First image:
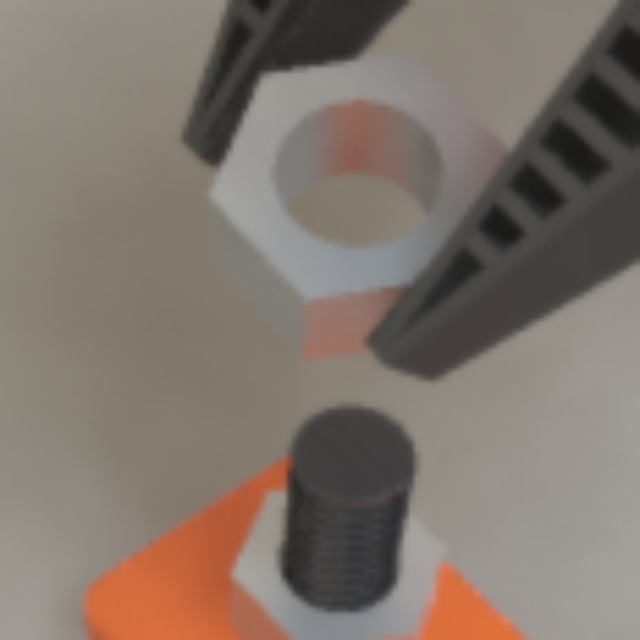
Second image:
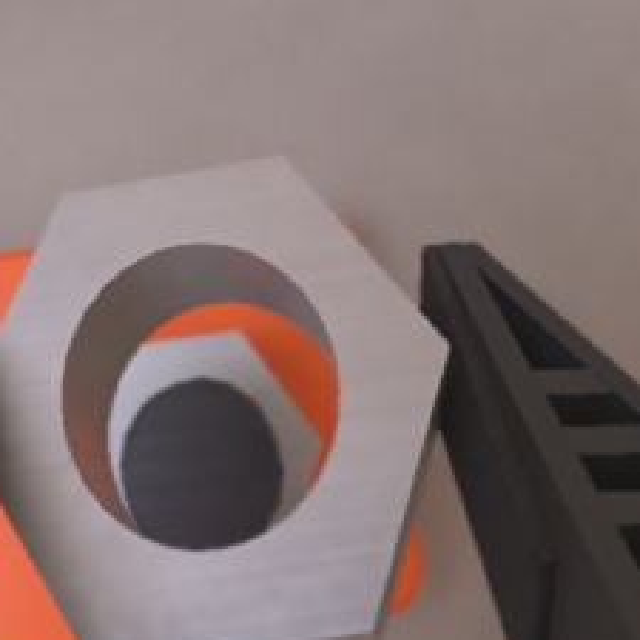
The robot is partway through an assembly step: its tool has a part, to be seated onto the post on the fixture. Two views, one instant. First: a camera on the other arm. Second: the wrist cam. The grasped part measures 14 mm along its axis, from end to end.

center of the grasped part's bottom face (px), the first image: [353, 242]
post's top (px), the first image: [353, 452]
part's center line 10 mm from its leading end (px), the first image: [357, 192]
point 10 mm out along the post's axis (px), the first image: [360, 401]
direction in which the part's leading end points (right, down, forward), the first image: [0.05, 0.34, 0.94]
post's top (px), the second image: [202, 468]
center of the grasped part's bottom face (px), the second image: [228, 431]
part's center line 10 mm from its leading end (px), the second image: [206, 399]
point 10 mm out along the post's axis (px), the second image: [206, 472]
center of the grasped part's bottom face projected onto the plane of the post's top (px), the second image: [207, 430]
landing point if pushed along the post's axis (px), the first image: [329, 459]

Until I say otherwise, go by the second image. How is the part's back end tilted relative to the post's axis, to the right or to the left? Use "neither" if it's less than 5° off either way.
left

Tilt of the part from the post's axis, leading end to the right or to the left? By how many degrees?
right, 10°

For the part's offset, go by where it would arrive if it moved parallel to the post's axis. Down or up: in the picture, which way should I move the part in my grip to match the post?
down

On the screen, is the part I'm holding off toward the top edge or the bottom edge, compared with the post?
top

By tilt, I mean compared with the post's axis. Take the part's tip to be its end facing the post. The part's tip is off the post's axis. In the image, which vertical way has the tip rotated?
Down

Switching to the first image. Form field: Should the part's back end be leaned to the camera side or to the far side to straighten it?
The back end should be leaned 15° to the far side.

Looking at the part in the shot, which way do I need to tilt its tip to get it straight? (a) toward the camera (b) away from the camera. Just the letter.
a
